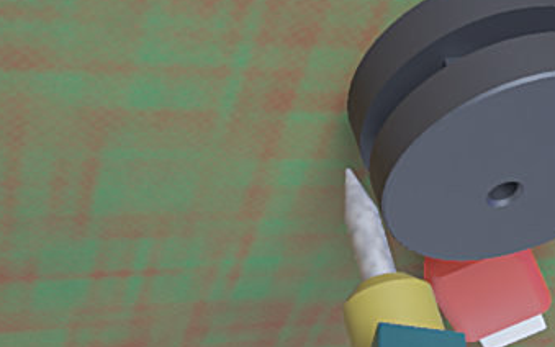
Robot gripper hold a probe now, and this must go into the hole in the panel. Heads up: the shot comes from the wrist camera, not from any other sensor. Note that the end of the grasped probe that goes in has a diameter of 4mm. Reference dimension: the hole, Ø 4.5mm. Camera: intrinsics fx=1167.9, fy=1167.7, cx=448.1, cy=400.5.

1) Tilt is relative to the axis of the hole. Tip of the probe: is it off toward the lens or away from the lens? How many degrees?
Toward the lens, 6°

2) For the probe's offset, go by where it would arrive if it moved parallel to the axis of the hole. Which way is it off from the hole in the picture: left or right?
Left

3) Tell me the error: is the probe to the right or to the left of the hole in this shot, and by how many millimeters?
To the left, 18 millimeters

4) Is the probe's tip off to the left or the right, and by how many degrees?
The right, 2°

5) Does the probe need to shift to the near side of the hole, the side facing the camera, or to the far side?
far

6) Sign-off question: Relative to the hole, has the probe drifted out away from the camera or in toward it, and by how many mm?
In toward the camera, 25 mm
